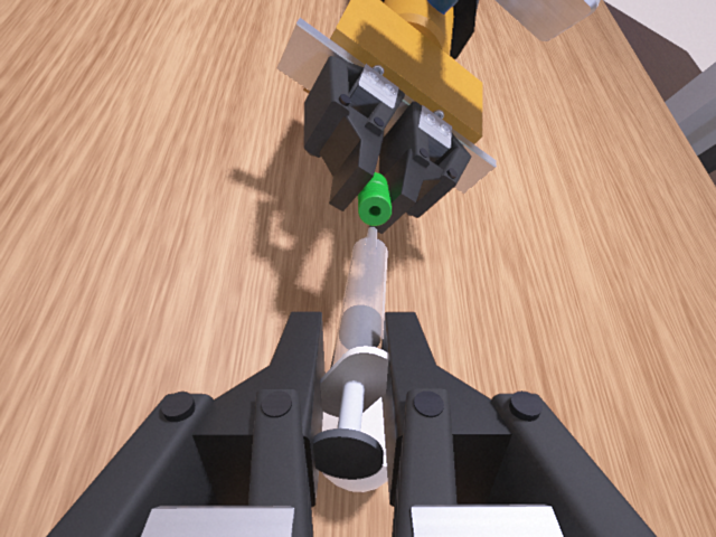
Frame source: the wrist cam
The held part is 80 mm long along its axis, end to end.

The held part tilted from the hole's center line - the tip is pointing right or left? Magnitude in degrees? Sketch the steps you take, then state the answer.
Tip at (372, 231)
50 mm back along its center line: (360, 334)
If it were straight, that would be at (380, 335)
The difference has a component of 20.6 px left
At about 4.31 px/mm, that's 20.6 / 4.31 = 4.8 mm
Its tail end leans asin(4.8 / 50) = 6° that way, so its tip points right
Answer: right, 6°

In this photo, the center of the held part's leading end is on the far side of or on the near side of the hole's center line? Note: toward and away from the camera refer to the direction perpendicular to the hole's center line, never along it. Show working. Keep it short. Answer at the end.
Tip at (372, 231), hole at (374, 211)
Gap along the axis ≈ 9.9 mm
Pushed straight in, it lands at (371, 217)
Its miss has a component of 5.9 px to the far side
Scale that way ≈ 2.54 px/mm
Offset = 5.9 / 2.54 = 2.3 mm
Answer: far side

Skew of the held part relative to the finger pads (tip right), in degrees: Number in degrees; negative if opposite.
5
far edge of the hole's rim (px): (375, 217)
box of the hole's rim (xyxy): [368, 205, 381, 217]
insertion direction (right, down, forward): [-0.01, -0.56, 0.83]
